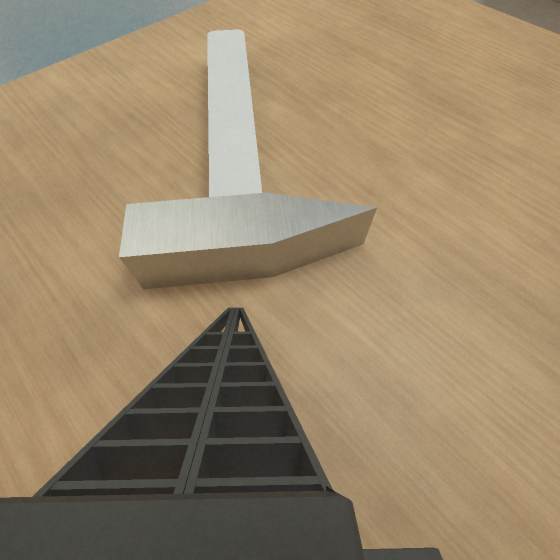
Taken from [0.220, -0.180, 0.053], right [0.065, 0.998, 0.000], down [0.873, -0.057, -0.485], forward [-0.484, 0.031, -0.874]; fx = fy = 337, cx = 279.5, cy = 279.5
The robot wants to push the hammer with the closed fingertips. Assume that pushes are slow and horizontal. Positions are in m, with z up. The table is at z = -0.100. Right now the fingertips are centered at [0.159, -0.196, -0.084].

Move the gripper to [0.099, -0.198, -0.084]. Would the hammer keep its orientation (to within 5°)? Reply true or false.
true
